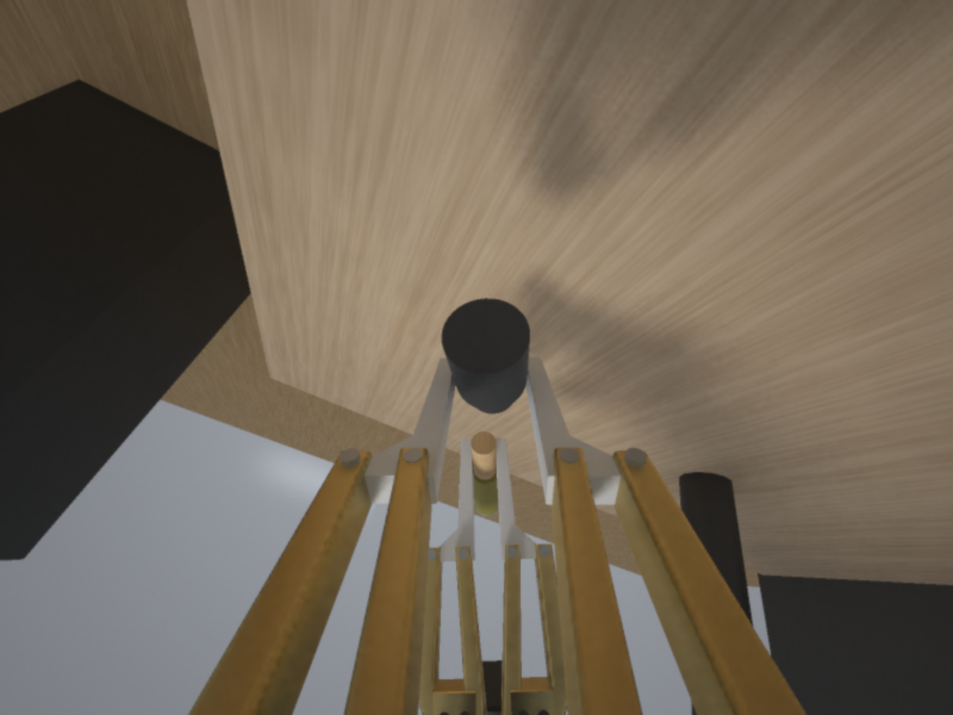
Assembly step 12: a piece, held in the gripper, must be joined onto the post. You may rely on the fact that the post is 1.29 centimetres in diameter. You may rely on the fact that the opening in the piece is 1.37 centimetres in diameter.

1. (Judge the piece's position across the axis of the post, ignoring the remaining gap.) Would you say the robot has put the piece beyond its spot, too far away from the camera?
No
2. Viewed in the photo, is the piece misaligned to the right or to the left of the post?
Right
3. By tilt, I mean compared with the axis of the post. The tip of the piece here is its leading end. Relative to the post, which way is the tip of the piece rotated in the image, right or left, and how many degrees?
Right, 3 degrees
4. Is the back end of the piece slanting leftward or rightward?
It slants leftward.
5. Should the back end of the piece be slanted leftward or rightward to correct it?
It should be slanted rightward.
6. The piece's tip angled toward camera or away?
away
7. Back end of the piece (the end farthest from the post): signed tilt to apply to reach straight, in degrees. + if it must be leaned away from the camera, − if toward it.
11°
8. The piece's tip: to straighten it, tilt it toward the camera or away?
Toward, by 11°.
